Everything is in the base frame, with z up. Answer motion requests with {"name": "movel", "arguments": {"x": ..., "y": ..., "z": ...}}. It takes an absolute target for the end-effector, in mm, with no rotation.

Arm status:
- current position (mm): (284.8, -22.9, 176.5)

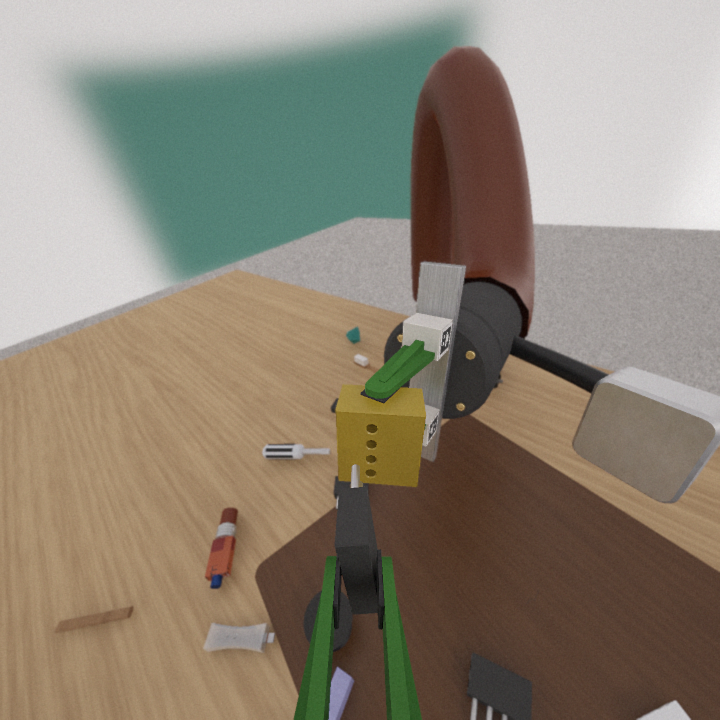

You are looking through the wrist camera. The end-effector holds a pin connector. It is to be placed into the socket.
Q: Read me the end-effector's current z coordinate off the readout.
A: 176.5 mm
